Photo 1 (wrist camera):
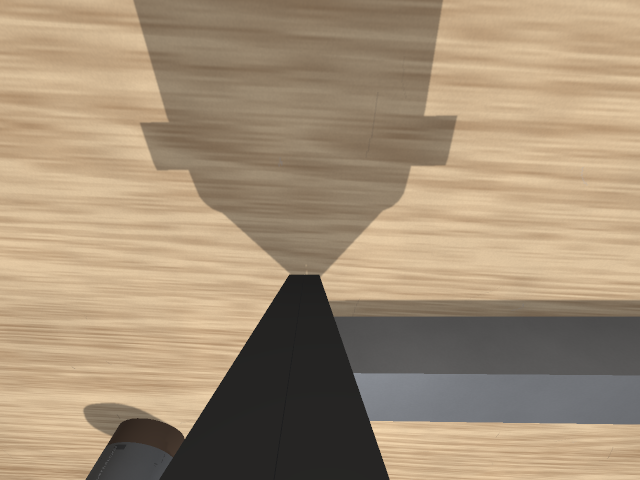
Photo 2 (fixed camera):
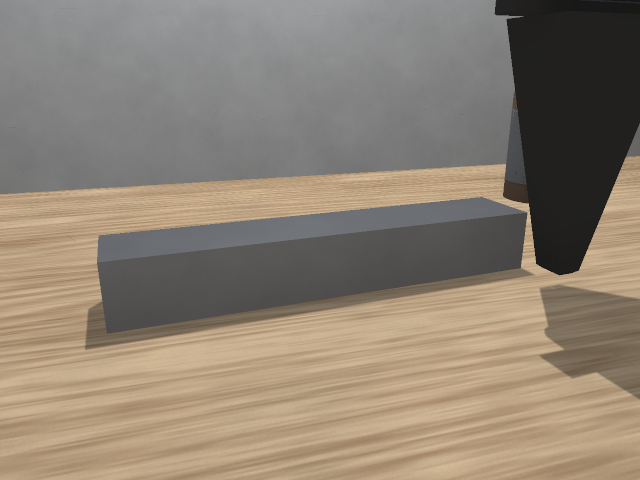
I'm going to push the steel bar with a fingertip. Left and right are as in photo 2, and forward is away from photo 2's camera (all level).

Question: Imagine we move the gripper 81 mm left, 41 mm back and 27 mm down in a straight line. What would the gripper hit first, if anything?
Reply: The table
